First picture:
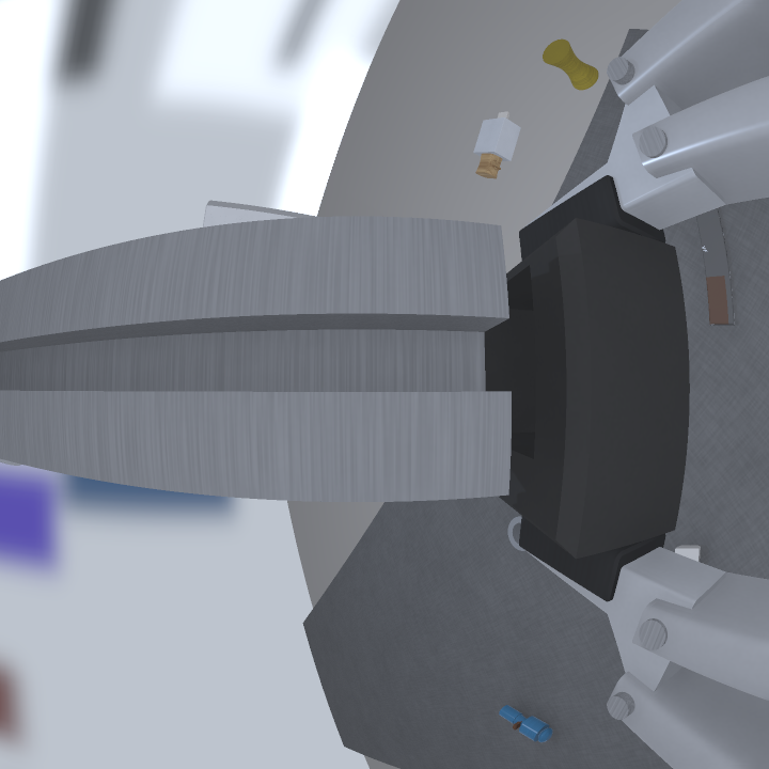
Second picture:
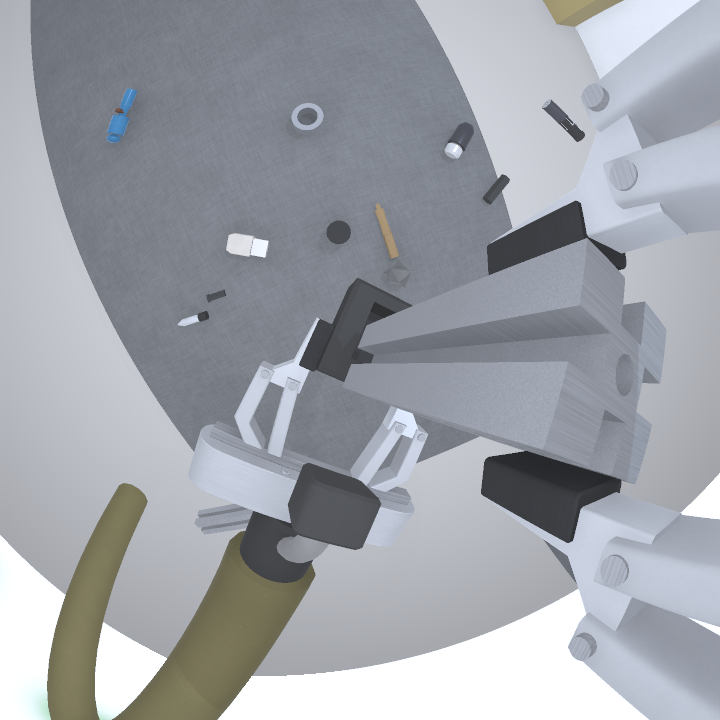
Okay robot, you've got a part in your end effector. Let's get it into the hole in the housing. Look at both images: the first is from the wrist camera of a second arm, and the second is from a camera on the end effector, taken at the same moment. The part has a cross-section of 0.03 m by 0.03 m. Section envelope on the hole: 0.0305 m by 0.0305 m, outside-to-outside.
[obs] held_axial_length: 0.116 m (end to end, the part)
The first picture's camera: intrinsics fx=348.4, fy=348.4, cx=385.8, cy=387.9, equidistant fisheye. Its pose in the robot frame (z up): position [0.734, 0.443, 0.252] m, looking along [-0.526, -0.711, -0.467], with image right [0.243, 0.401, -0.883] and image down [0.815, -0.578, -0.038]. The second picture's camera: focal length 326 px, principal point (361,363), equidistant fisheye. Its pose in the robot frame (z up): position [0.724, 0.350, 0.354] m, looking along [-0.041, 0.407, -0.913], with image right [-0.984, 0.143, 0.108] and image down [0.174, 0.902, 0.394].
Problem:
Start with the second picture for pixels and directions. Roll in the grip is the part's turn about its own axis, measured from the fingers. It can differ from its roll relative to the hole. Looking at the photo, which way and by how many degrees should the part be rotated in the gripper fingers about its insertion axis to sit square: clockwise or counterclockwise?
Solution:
counterclockwise, 20.4°
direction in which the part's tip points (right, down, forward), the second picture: [-0.26, 0.00, 0.97]
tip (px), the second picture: (383,368)
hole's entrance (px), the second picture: (389,342)
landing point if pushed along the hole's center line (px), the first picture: (533,367)
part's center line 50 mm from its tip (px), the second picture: (434,369)

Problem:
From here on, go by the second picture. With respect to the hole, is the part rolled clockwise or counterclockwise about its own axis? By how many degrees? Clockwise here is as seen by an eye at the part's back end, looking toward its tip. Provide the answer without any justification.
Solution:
counterclockwise, 1.3°

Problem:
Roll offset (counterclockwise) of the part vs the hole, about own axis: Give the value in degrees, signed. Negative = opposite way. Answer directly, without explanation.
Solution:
1.3

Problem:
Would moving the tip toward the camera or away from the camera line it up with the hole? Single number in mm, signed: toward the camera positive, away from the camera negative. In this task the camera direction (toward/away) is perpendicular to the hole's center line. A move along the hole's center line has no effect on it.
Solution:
-8

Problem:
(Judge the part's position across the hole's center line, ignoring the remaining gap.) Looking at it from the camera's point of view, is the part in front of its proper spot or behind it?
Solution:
front
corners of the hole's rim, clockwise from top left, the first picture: (474,306), (529,264), (533,459), (475,434)
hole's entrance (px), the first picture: (499,365)
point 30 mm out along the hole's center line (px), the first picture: (342,364)

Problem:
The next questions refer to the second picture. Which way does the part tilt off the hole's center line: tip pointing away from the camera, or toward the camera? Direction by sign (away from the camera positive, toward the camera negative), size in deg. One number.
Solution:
0.0

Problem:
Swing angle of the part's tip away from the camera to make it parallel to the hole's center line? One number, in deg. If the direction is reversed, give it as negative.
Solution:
0.0
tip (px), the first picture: (470,366)
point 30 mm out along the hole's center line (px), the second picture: (414,337)
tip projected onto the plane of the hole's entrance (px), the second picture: (377,367)
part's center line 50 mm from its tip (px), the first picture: (151,368)
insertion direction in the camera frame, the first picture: [1.00, 0.00, 0.06]
